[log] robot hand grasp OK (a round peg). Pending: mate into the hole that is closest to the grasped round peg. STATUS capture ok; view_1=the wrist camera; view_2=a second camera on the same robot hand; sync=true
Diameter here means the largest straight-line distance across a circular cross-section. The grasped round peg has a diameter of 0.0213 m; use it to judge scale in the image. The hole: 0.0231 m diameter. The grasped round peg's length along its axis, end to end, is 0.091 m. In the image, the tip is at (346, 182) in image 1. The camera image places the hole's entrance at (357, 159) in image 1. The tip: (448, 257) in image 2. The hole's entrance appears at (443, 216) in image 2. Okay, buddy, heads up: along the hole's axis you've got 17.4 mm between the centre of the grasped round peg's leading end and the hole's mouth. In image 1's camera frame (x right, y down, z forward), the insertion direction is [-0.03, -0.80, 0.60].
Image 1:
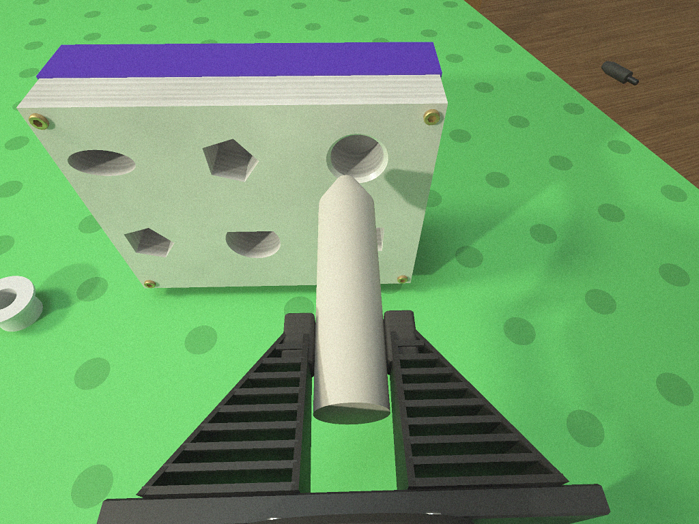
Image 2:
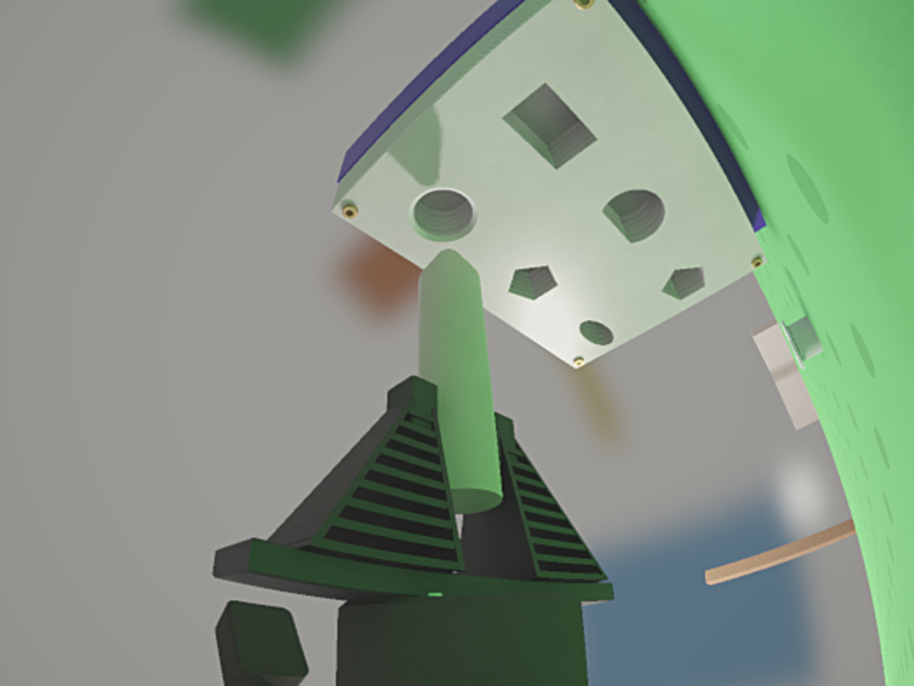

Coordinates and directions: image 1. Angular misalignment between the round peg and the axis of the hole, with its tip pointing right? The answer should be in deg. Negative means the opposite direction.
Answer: 0
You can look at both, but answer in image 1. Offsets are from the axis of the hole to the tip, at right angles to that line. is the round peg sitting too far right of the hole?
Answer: no
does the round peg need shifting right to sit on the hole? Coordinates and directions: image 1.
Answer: yes
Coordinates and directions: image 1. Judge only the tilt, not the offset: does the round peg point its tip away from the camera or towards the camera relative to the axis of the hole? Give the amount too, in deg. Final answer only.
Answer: Towards, 1°
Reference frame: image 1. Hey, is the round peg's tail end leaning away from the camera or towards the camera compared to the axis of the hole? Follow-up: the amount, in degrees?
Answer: Away, 1°
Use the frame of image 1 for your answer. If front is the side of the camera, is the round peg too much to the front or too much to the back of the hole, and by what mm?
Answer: Too much to the front, 3.0 mm.
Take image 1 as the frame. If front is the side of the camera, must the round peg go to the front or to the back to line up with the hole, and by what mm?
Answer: To the back, 3.0 mm.
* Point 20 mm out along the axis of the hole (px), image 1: (358, 192)
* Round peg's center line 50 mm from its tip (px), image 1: (348, 289)
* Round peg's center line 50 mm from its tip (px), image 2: (453, 370)
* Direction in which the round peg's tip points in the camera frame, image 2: [-0.04, -0.79, 0.61]
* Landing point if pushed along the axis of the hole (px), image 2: (447, 227)
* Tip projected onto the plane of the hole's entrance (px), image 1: (345, 154)
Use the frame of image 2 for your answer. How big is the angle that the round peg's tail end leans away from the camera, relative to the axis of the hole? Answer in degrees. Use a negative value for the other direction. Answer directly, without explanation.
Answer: -1
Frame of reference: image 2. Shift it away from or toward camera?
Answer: Toward
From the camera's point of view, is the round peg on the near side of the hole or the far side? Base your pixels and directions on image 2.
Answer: The far side.
